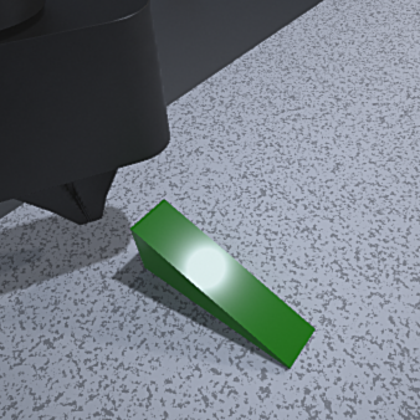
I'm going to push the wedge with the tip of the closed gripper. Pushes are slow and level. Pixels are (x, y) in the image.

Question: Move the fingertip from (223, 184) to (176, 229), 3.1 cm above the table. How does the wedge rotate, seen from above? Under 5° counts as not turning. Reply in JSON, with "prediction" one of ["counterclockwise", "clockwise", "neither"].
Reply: {"prediction": "counterclockwise"}
